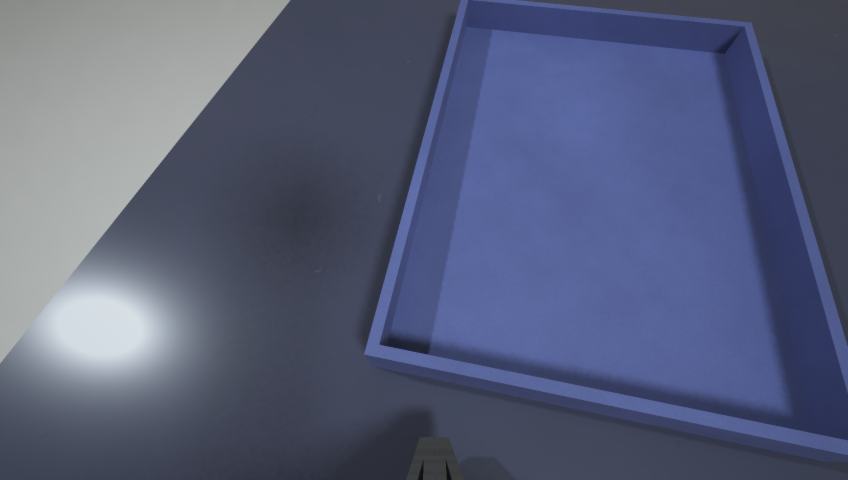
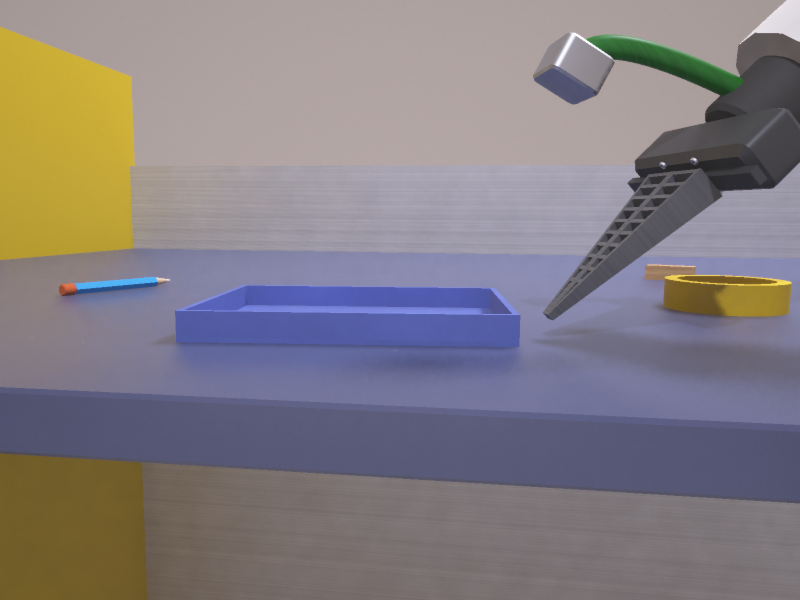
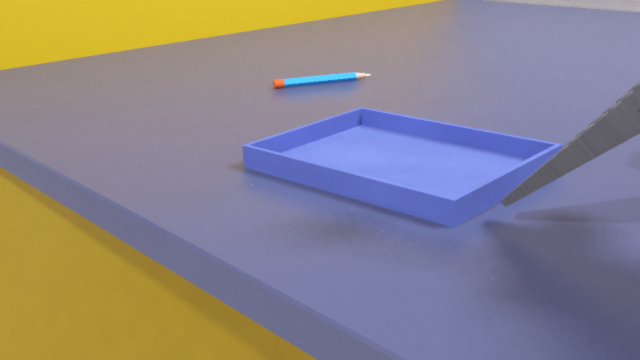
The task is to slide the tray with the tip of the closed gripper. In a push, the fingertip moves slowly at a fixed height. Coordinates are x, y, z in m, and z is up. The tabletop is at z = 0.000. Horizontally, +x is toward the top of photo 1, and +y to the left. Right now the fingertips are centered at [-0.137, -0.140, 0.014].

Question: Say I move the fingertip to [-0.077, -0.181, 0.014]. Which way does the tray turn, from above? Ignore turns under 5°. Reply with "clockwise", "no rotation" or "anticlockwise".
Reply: no rotation
